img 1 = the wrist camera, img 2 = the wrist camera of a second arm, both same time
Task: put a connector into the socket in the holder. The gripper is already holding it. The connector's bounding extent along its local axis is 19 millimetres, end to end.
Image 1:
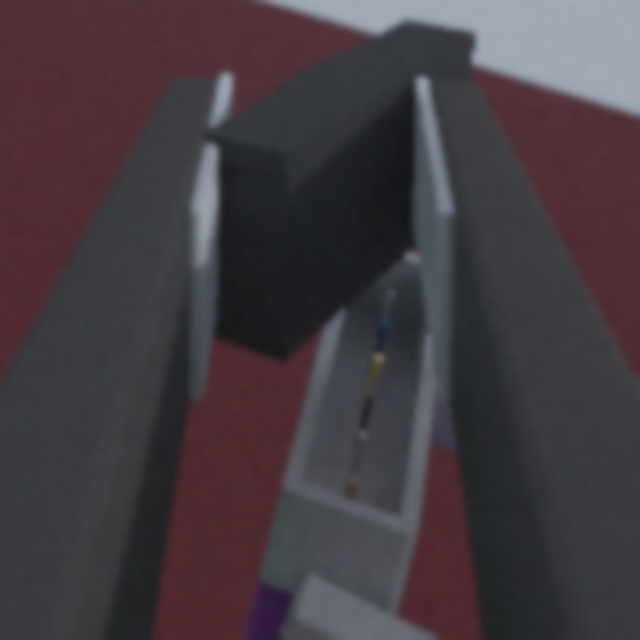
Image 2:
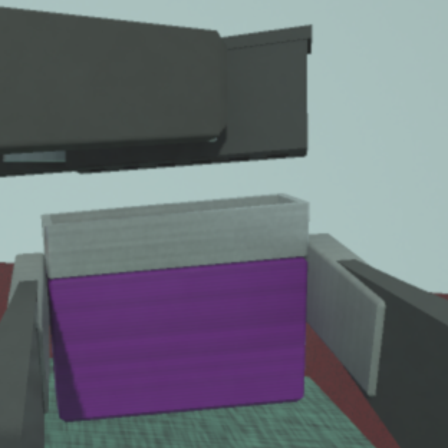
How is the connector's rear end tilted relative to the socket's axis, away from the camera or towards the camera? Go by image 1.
Away

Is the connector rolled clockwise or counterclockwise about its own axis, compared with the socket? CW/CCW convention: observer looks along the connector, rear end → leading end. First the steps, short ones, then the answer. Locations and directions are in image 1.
Across its leading end, its midline runs from [315, 252] to [389, 273]
Matched to the socket, that would run from [310, 259] to [393, 266]
So it's rolled about 22° clockwise
Answer: Clockwise

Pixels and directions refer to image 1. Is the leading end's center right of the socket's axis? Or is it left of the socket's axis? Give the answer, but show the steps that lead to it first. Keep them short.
Leading end at [352, 263], socket at [378, 361]
Gap along the axis ≈ 6.7 mm
Pushed straight in, it lands at [336, 324]
Its miss has a component of 49.7 px left
Scale that way ≈ 10.17 px/mm
Offset = 49.7 / 10.17 = 4.9 mm
Answer: Left

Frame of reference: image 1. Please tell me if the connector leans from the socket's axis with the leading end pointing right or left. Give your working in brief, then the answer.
Leading end at [352, 263]
10 mm back along its center line: [353, 163]
If it were straight, that would be at [375, 170]
The difference has a component of 23.4 px left
At about 10.02 px/mm, that's 23.4 / 10.02 = 2.3 mm
Its rear end leans asin(2.3 / 10) = 13° that way, so its leading end points right
Answer: Right

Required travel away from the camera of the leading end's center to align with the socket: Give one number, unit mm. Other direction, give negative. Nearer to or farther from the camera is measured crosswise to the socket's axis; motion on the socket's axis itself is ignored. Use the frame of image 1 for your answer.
-3.5

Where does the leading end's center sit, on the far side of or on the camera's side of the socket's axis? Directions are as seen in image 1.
Far side

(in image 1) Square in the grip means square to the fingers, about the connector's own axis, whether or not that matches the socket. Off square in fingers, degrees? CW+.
+30°

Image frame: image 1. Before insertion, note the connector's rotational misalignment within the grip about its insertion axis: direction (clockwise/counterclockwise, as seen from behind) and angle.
Clockwise, 30°
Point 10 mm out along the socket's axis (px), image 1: [402, 266]
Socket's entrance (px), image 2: [169, 208]
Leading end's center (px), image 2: [183, 163]
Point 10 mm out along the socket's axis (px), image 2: [167, 147]
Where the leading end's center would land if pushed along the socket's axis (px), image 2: [184, 202]

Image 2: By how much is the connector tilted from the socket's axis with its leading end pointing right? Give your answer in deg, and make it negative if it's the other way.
0

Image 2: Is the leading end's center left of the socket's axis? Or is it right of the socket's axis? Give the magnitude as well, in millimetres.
Right, 2.4 mm

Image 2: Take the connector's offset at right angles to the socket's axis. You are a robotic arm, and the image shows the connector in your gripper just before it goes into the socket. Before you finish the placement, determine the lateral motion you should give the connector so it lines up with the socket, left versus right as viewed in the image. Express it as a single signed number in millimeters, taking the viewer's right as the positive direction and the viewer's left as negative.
-2.4 mm
